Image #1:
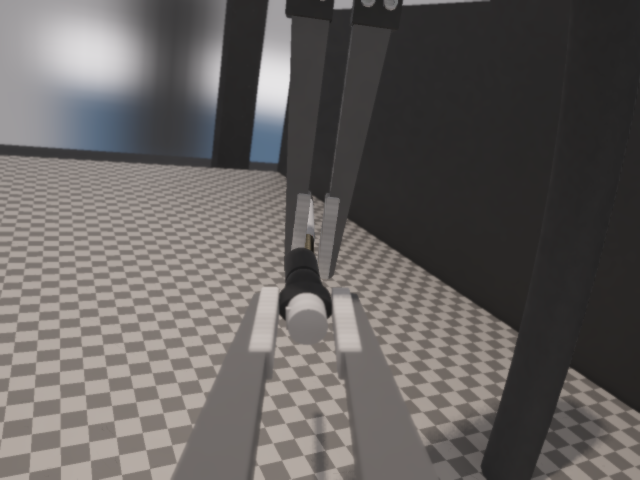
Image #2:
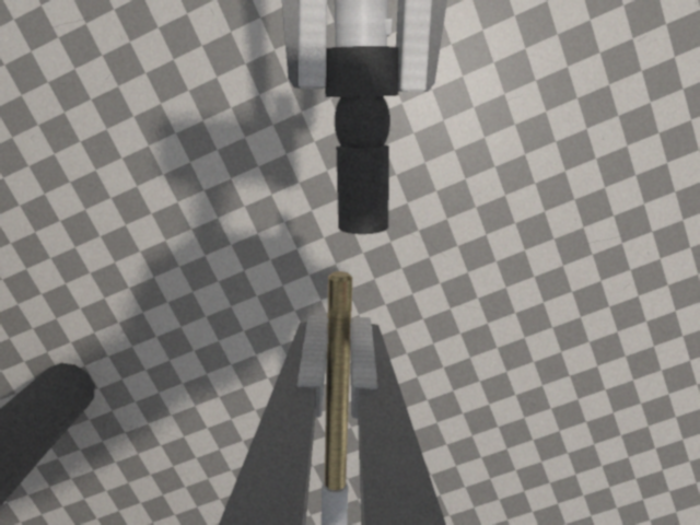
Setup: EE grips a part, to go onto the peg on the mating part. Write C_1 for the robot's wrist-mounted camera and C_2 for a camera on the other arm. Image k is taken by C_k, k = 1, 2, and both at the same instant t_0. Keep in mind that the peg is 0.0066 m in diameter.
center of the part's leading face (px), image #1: (300, 262)
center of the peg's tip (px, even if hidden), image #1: (308, 292)
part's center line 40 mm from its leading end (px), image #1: (306, 314)
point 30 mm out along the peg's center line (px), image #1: (308, 329)
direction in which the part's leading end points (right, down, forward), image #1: [-0.07, -0.31, 0.95]
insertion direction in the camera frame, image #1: [-0.02, -0.31, 0.95]
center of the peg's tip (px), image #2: (340, 274)
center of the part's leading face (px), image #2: (363, 228)
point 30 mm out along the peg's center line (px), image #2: (343, 159)
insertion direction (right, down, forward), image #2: [-0.03, 0.96, 0.28]
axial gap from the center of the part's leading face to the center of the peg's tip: 17.1 mm
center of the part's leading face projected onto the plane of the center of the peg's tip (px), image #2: (360, 300)
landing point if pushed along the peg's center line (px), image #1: (301, 246)
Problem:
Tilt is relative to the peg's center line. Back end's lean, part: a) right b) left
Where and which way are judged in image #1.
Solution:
a
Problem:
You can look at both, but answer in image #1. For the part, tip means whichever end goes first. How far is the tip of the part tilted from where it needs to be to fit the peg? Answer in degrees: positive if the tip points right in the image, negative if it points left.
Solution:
-3°
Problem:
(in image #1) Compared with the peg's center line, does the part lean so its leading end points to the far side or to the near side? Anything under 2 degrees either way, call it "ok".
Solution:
ok
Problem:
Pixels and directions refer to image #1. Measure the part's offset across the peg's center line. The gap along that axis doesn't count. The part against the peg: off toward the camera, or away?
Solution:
toward the camera
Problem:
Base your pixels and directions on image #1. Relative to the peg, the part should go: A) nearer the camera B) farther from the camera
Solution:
B
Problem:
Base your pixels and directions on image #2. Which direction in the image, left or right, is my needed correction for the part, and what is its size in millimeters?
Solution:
Left, 5.2 mm
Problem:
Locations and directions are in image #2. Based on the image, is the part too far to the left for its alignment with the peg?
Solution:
No
